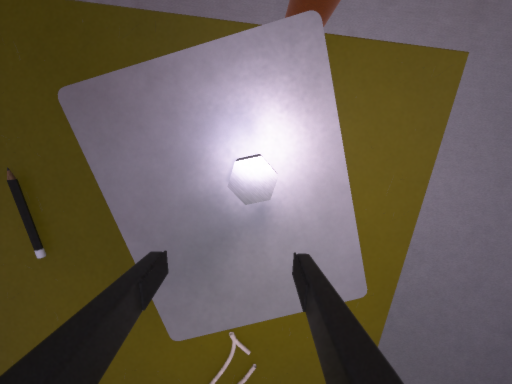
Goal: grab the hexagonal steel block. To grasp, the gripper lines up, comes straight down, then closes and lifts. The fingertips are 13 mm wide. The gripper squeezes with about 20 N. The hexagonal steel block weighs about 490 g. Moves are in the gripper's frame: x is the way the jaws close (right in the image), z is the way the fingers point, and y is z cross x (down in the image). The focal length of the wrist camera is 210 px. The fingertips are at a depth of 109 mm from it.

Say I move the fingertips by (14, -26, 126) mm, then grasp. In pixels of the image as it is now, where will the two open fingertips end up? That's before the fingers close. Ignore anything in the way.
(224, 174) and (285, 175)

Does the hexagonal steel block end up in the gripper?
Yes.

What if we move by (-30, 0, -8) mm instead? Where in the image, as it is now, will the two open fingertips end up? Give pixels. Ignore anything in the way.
(98, 270) and (234, 272)

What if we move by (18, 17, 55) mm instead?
(218, 242) and (300, 243)

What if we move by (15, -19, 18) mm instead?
(204, 214) and (315, 216)

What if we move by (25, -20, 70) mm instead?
(229, 191) and (308, 193)
